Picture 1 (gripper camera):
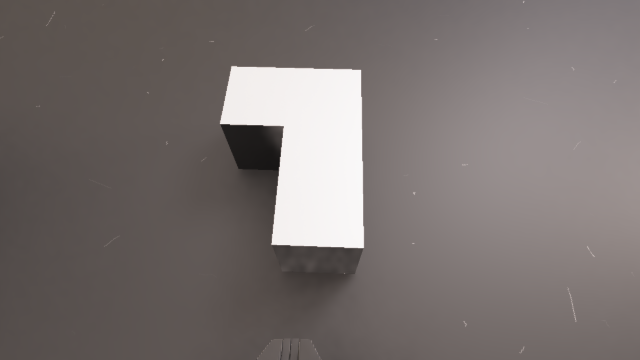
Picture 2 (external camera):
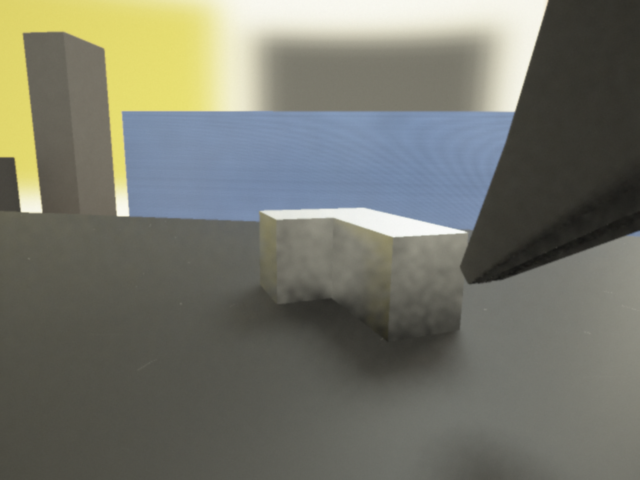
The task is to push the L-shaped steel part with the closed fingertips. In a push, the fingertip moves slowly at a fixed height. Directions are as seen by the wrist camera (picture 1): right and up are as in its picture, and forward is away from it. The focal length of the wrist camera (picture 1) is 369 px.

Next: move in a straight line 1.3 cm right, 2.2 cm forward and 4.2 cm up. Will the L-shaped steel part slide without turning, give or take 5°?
No.

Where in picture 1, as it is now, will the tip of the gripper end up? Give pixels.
(333, 197)

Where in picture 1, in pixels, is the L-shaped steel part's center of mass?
(306, 157)

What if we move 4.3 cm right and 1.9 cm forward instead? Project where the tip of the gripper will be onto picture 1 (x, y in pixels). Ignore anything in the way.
(421, 319)

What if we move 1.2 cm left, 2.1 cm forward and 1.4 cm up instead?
(262, 276)
